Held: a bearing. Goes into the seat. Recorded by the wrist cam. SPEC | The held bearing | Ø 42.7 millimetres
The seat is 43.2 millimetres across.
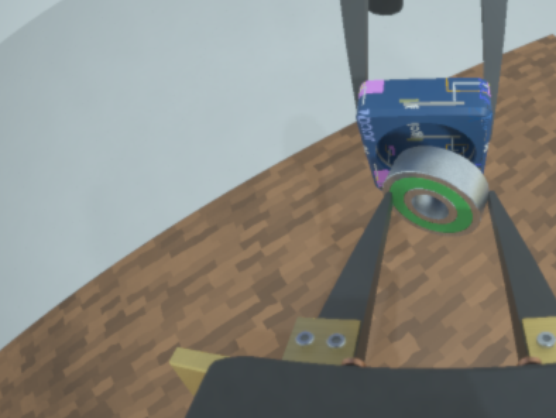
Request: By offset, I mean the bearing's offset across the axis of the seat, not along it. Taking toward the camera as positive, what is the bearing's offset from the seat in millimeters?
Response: -4.4 mm

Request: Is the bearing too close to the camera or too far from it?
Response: Too far

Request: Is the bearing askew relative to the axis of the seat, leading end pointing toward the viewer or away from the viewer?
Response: away

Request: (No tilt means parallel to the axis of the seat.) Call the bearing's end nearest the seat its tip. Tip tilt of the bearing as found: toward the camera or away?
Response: As found, the tip is tilted 7° away from the camera.

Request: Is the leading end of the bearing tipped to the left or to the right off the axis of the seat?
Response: right

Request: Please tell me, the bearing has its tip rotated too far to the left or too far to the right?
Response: Too far to the right.
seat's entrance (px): (425, 155)
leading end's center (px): (440, 182)
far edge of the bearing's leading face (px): (438, 209)
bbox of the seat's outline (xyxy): [375, 124, 475, 181]
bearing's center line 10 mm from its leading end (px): (433, 200)
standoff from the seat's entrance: 10.7 mm
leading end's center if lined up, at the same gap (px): (425, 176)
